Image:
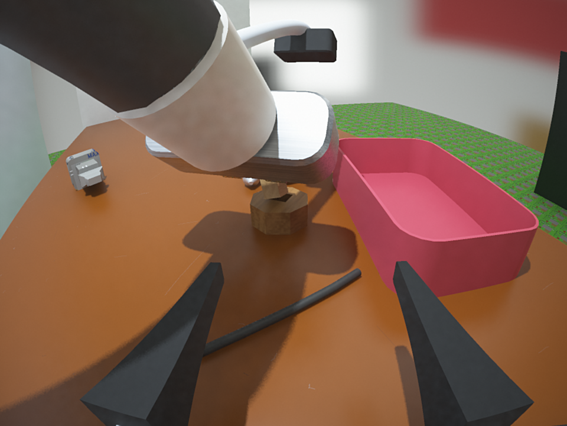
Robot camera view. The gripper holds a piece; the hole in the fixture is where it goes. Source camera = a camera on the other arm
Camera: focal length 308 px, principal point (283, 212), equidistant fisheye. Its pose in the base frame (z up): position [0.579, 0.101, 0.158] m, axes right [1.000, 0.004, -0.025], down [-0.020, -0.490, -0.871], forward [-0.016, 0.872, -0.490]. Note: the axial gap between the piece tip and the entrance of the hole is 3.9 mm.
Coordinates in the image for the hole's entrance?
(281, 196)

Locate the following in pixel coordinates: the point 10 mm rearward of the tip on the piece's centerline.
(274, 185)

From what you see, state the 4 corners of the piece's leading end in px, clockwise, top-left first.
(264, 199), (273, 194), (288, 192), (280, 197)

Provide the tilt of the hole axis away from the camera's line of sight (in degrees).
64

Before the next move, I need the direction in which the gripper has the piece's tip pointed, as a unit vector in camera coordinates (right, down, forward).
[0.23, 0.95, 0.22]

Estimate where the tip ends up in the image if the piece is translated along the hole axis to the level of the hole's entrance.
(276, 199)

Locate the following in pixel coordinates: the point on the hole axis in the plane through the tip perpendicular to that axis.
(281, 193)

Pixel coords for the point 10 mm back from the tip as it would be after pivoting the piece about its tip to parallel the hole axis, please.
(276, 186)

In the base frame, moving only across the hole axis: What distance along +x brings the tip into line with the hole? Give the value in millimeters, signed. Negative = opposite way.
3.9

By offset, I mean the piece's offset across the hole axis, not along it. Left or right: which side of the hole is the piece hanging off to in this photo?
left

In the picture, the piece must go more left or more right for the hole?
More right

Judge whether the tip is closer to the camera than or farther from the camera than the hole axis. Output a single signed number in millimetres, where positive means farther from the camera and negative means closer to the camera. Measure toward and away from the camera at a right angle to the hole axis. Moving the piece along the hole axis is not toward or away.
-5.8

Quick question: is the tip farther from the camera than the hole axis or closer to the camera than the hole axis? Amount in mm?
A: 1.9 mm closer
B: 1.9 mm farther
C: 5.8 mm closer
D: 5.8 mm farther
C

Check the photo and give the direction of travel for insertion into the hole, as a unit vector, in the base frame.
[0.00, 0.00, -1.00]

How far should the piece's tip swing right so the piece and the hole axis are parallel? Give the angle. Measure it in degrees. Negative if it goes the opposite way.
-12

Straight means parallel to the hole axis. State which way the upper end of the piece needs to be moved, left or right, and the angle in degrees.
Right, 12 degrees

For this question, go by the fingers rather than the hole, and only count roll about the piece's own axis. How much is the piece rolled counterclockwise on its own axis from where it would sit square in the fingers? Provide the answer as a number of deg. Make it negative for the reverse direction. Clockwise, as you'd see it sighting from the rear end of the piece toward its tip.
-9

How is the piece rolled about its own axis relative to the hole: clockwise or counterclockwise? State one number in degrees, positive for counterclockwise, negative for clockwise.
1

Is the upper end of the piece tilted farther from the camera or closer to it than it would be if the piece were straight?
farther

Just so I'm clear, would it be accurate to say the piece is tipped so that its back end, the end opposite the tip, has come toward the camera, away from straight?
No

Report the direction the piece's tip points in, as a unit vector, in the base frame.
[0.21, -0.27, -0.94]

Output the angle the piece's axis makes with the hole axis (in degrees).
20
